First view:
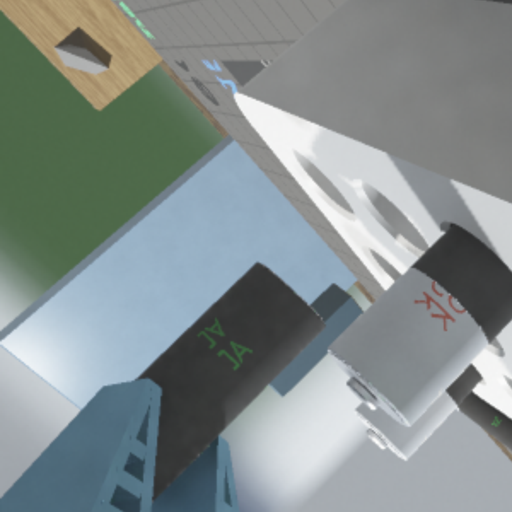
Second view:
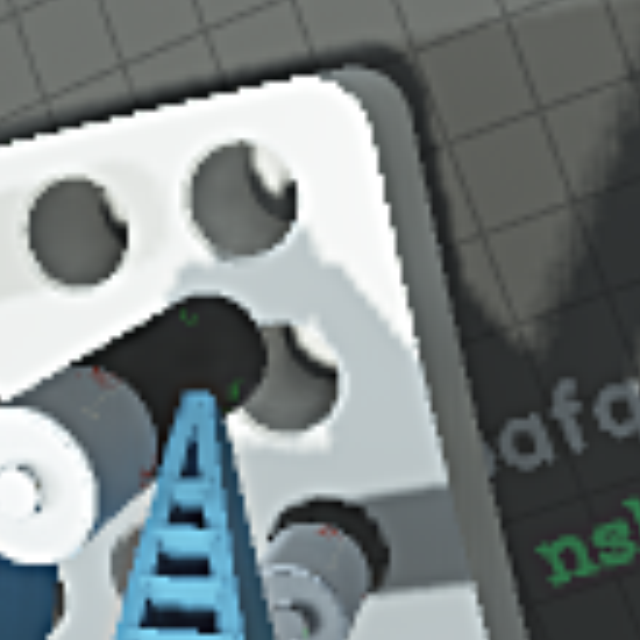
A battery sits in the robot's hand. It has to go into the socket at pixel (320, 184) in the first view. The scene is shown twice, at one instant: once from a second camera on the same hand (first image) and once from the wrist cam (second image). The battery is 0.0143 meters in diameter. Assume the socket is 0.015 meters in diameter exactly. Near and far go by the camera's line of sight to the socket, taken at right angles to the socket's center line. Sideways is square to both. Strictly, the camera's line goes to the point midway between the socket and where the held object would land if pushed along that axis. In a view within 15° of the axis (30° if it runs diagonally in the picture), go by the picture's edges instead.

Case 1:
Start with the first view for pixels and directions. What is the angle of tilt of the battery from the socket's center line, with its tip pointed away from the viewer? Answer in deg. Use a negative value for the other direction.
-2
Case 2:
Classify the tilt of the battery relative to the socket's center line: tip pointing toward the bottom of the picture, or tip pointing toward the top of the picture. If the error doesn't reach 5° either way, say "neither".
neither
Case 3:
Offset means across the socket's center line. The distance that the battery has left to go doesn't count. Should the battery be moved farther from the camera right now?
Yes
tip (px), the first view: (293, 293)
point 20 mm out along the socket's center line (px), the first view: (231, 266)
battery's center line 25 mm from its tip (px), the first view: (171, 414)
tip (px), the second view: (211, 351)
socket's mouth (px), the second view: (241, 199)
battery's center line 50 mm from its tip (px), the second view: (21, 488)
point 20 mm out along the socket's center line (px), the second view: (192, 224)
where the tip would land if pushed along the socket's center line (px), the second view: (250, 319)
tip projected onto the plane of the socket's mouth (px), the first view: (372, 217)
